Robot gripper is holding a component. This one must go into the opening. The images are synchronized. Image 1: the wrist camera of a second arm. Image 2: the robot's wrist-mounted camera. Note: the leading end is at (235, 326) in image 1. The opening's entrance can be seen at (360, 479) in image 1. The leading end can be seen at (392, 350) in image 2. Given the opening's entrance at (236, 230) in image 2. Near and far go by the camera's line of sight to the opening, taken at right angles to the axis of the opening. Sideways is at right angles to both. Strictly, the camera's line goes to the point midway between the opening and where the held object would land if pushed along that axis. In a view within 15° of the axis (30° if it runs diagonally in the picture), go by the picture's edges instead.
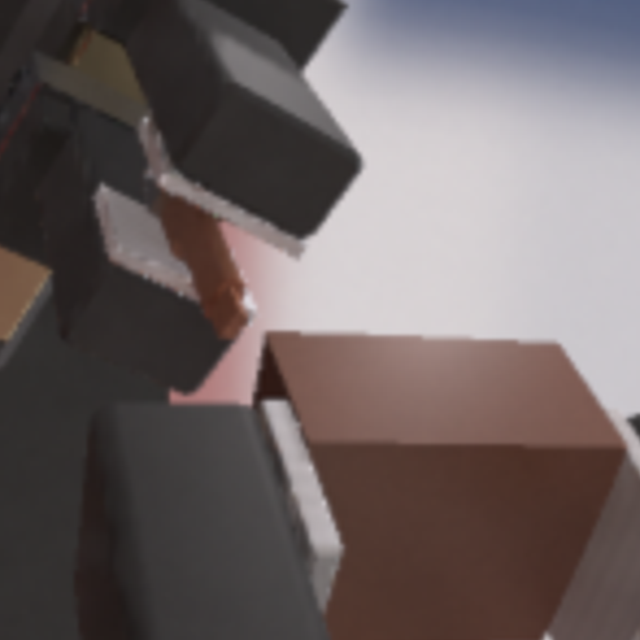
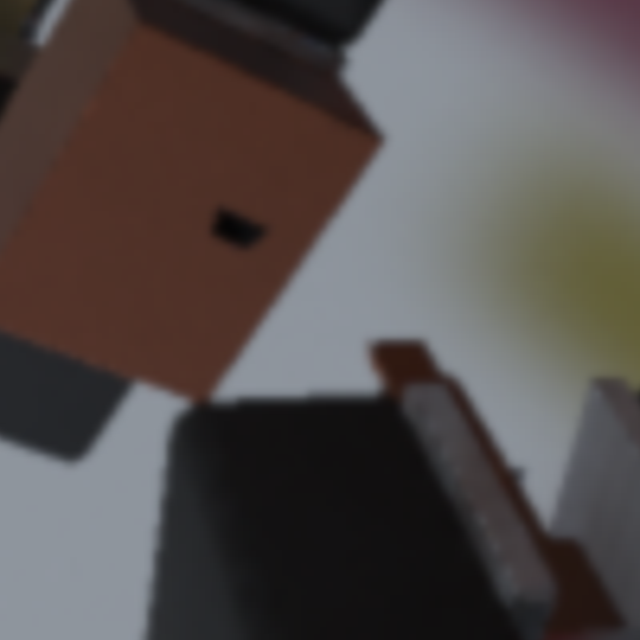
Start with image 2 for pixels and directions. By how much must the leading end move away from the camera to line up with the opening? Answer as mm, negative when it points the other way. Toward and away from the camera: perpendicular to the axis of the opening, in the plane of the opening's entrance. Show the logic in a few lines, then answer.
Image 2: leading end at (392, 350), opening at (236, 230)
Image 1: leading end at (235, 326), opening at (360, 479)
Let g be the gap along the axis, d the offset away from image 2's camera, and s the offset to the right in image 2
s ≈ 6.2 mm
In image 2 it looks 12.1 mm out along the axis: 0.55 g + 0.83 d - 0.03 s = 12.1
In image 1 it looks 21.5 mm out along the axis: 0.69 g - 0.72 d - 0.03 s = 21.5
Solving: g = 27.7 mm, d = -3.6 mm
Final answer: 3.6
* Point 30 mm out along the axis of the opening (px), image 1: (290, 316)
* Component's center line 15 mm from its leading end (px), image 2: (466, 483)
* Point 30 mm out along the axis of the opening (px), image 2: (342, 447)
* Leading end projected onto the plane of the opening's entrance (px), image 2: (283, 162)
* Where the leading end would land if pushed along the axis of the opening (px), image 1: (290, 481)
